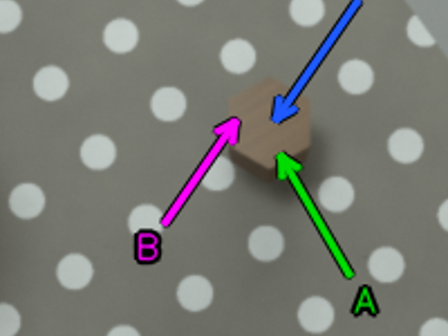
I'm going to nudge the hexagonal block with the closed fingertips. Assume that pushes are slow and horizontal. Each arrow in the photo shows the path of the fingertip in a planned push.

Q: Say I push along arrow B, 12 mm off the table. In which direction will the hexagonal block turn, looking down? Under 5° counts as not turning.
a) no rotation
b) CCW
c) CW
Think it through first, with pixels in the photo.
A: The push goes from (165, 222) to (235, 121).
In the photo, it goes mostly up.
The center of mass is at (268, 130).
The push's line passes left of the center of mass.
Pushing up, left of the center of mass, turns it clockwise.
Answer: c
